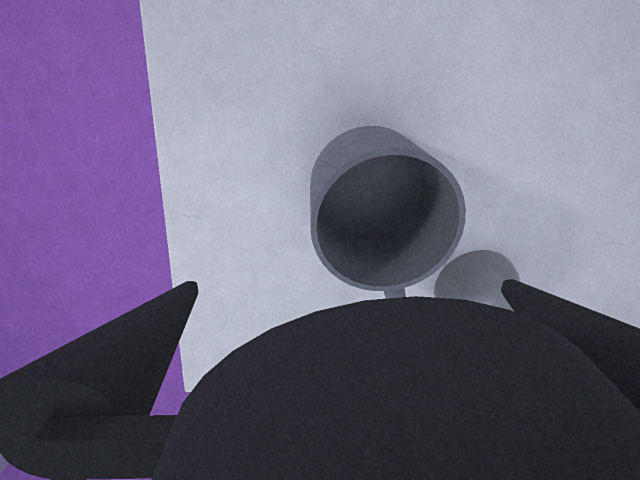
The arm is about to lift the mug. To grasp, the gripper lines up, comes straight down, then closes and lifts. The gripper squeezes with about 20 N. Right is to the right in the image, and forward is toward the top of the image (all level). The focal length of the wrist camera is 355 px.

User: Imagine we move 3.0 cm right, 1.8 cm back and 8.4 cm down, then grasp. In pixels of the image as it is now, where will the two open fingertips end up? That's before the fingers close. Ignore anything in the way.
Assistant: [297, 230] and [475, 230]

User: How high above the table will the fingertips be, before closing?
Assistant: 7.2 cm

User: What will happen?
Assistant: It's held firmly, and lifts cleanly.
